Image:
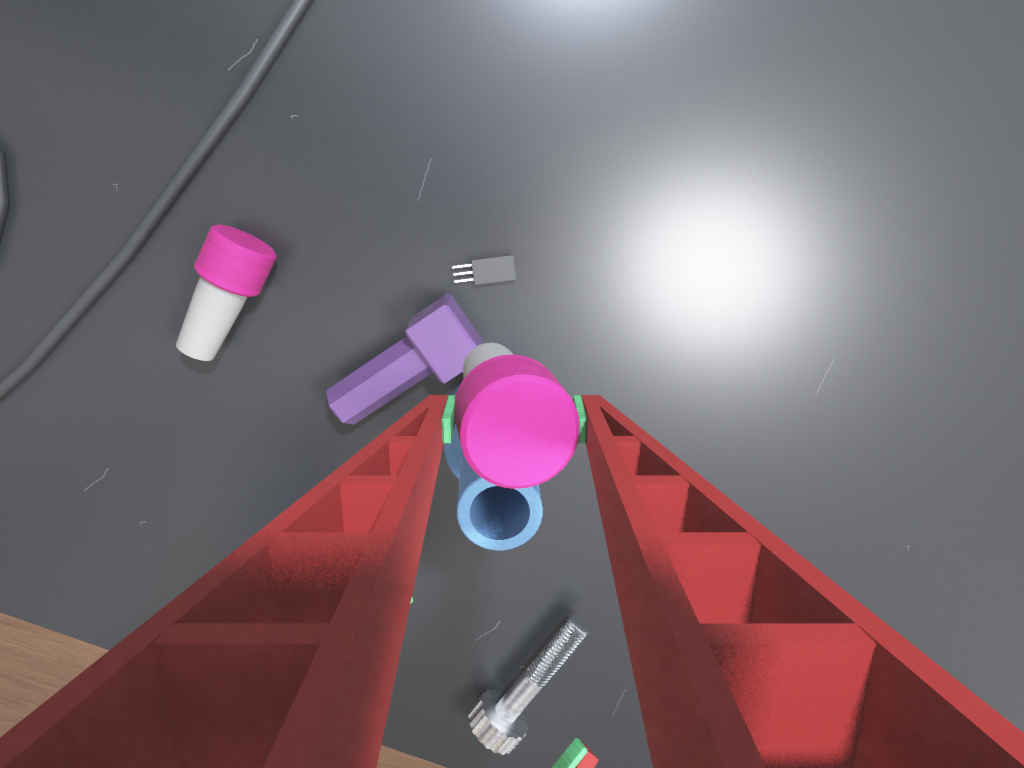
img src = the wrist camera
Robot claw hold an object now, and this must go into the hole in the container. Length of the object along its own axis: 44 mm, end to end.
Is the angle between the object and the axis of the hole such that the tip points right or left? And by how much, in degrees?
Left, 7 degrees
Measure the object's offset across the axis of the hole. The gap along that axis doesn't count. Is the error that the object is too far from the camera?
No
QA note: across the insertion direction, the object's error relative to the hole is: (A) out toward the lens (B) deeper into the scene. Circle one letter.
A
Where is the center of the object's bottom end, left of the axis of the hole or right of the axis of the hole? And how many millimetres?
Left, 1.5 mm
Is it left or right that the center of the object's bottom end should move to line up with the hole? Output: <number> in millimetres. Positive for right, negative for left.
1.5
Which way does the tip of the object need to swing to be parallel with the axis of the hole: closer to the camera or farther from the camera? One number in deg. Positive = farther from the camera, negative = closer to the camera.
0
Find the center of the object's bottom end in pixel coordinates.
[489, 368]
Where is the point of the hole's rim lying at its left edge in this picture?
[469, 514]
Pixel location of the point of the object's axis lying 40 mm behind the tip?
[518, 428]
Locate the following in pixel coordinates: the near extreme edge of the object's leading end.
[489, 342]
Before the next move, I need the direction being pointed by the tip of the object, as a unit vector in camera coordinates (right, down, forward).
[-0.17, -0.29, 0.94]
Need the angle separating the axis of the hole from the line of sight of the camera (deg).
28 degrees
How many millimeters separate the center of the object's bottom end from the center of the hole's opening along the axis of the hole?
10.7 mm
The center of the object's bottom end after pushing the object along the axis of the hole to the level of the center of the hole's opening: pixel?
[489, 357]
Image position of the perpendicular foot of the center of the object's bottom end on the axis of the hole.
[500, 533]
